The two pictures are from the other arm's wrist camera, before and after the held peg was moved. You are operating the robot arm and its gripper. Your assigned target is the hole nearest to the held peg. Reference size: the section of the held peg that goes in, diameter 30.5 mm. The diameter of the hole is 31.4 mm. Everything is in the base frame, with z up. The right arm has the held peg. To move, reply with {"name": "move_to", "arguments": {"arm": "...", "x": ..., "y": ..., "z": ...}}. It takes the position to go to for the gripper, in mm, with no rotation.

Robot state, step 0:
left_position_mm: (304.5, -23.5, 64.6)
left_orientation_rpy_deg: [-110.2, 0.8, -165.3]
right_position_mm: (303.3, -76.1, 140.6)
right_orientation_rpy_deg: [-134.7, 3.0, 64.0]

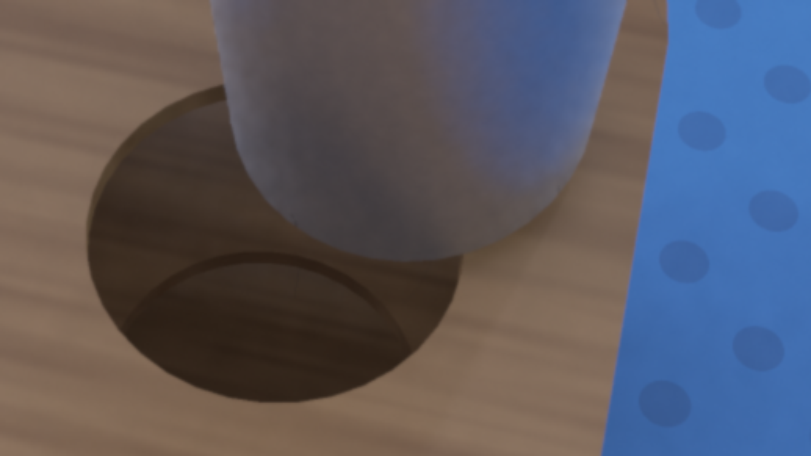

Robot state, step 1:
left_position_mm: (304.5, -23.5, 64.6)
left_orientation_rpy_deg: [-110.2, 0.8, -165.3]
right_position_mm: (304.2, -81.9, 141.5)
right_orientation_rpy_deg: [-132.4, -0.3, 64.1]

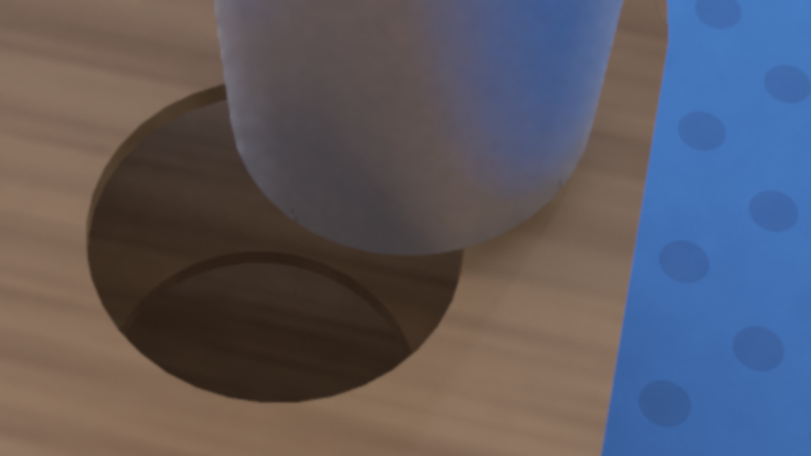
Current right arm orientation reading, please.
[-132.4, -0.3, 64.1]
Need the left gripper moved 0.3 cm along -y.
{"name": "move_to", "arguments": {"arm": "left", "x": 304.5, "y": -26.5, "z": 64.6}}
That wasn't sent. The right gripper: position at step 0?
(303.3, -76.1, 140.6)
